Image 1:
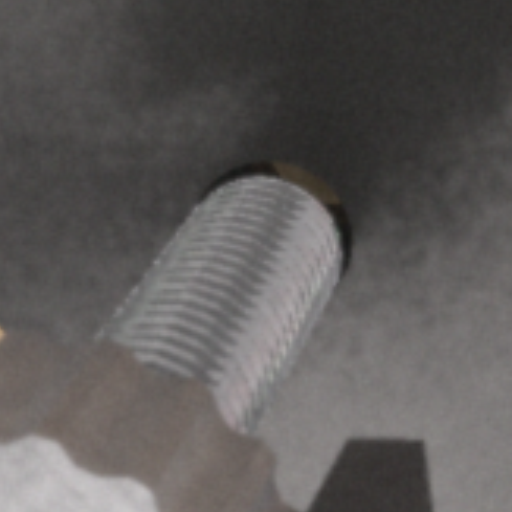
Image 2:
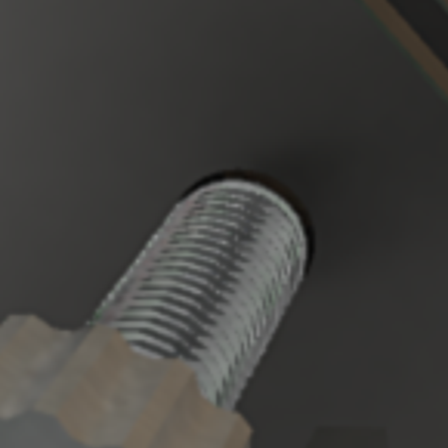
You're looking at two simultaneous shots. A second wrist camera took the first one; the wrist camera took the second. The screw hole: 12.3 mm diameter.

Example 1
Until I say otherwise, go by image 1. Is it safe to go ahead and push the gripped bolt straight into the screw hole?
Yes. It's lined up and straight, so push it straight in.
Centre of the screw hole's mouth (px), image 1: [272, 238]
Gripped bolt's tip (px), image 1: [265, 247]
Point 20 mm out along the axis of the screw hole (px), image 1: [205, 342]
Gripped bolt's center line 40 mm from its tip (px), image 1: [106, 492]
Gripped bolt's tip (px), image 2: [237, 245]
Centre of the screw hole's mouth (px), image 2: [242, 238]
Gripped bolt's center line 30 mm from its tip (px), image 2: [139, 398]
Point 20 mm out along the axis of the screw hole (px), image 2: [181, 331]
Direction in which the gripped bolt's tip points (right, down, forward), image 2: [0.00, -0.27, 0.96]
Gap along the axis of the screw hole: 1.8 mm
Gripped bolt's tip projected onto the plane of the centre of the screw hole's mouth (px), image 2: [242, 237]
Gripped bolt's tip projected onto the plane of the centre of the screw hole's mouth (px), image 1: [271, 238]
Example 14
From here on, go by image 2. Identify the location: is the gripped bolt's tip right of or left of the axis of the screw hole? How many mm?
0.0 mm
